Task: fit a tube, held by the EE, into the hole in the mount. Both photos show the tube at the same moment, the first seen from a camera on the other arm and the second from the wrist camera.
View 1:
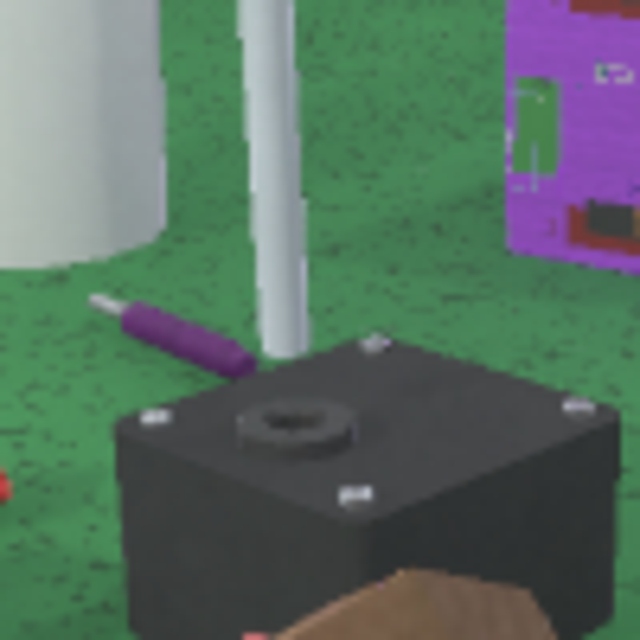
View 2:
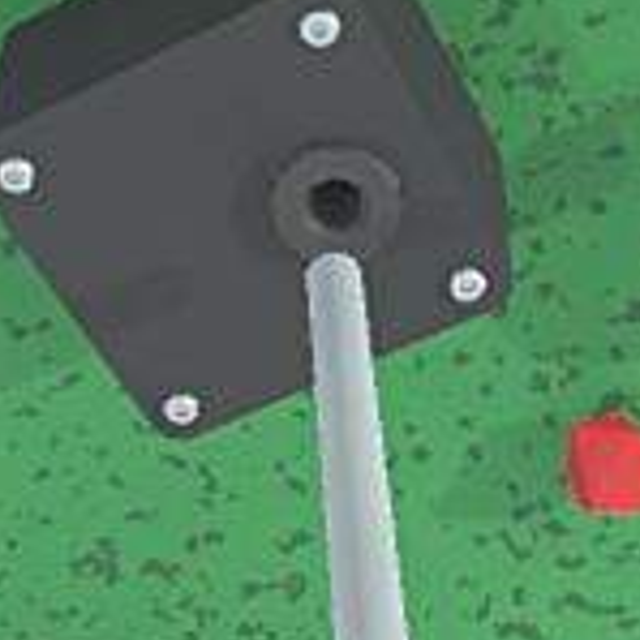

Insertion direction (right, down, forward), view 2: [-0.01, -0.65, 0.76]

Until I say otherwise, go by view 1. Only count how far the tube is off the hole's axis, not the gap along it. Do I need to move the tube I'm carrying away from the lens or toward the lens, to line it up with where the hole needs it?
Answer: I need to move it toward the lens.

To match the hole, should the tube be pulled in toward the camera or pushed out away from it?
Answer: Pulled in
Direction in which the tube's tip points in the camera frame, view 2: [-0.07, -0.54, 0.84]
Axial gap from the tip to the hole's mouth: 8.6 mm

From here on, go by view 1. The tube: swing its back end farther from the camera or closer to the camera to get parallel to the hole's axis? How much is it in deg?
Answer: Farther, 9°
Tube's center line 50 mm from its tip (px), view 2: (355, 483)
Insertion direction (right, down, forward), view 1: [0.00, 0.89, 0.46]
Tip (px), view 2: (333, 277)
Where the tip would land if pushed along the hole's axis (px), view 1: (288, 407)
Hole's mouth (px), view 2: (335, 207)
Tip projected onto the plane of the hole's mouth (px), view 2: (334, 240)
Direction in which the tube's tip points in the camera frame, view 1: [0.01, 0.81, 0.59]
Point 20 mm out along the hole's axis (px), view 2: (333, 296)
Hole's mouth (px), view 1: (296, 418)
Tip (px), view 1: (286, 346)

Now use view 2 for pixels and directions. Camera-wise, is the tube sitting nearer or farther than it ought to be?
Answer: farther
